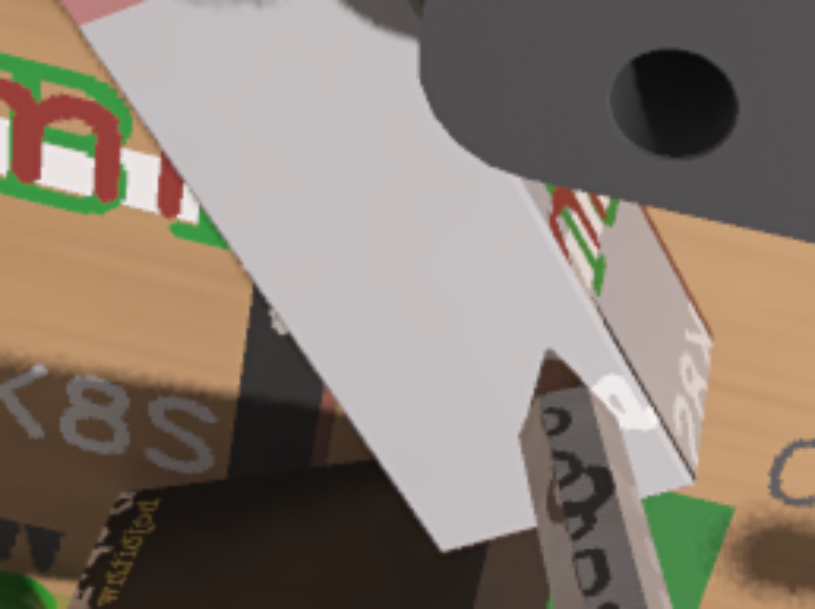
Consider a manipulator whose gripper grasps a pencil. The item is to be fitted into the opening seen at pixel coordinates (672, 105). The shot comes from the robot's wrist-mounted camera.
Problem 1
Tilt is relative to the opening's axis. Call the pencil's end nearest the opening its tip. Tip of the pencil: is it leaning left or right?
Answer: Left.

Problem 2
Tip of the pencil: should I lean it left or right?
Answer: Right.

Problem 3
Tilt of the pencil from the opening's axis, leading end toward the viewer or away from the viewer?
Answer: away

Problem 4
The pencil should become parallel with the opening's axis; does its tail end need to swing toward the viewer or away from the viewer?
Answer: away

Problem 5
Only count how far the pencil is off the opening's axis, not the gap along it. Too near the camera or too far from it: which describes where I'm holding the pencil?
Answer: Too far from it.

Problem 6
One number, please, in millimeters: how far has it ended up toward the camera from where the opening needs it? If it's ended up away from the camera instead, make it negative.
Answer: -10 mm

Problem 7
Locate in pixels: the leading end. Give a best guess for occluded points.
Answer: (549, 352)

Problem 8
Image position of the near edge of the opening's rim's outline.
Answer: (684, 51)

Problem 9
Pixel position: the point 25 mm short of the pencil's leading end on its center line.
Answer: (598, 551)

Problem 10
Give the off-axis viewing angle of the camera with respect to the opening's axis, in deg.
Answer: 31.9 deg

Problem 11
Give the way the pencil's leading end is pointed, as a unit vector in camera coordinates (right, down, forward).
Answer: [-0.21, -0.51, 0.83]

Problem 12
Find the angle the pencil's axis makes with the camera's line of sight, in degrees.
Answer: 32.8 deg

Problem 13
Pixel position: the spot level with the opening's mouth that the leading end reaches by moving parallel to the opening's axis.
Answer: (587, 184)
